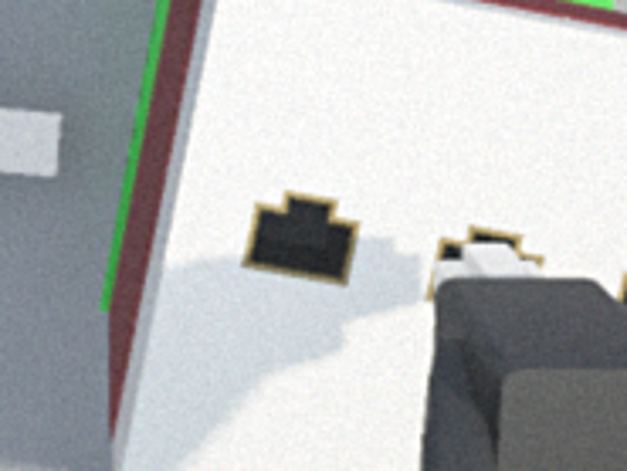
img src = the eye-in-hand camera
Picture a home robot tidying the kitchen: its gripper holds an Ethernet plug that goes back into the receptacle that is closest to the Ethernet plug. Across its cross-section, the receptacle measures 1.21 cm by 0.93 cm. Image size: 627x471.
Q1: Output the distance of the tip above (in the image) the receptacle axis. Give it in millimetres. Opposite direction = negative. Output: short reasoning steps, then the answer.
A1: Tip at (482, 287), receptacle at (484, 278)
Gap along the axis ≈ 12.4 mm
Pushed straight in, it lands at (457, 259)
Its miss has a component of 19.2 px toward the top of the picture
Scale that way ≈ 7.68 px/mm
Offset = 19.2 / 7.68 = 2.5 mm
Final answer: +2.5

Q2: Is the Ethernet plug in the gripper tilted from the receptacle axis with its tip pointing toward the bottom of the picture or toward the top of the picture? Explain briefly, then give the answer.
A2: Tip at (482, 287)
30 mm back along its center line: (557, 387)
If it were straight, that would be at (558, 375)
The difference has a component of 13.0 px toward the bottom of the picture
At about 9.81 px/mm, that's 13.0 / 9.81 = 1.3 mm
Its back end leans asin(1.3 / 30) = 2° that way, so its tip points toward the top of the picture
Final answer: up

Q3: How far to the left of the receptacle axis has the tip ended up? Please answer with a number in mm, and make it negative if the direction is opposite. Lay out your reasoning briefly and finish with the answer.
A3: Tip at (482, 287), receptacle at (484, 278)
Gap along the axis ≈ 12.4 mm
Pushed straight in, it lands at (457, 259)
Its miss has a component of 28.2 px left
Scale that way ≈ 7.9 px/mm
Offset = 28.2 / 7.9 = 3.6 mm
Final answer: +3.6

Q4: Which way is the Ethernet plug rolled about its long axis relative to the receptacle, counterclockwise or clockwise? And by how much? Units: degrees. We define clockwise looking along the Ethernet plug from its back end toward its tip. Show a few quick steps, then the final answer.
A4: Across its tip, its midline runs from (432, 287) to (531, 287)
Matched to the receptacle, that would run from (434, 278) to (529, 296)
So it's rolled about 11° counterclockwise
Final answer: counterclockwise, 11 degrees

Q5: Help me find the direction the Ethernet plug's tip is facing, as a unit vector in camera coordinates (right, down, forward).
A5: [0.00, -0.18, 0.98]
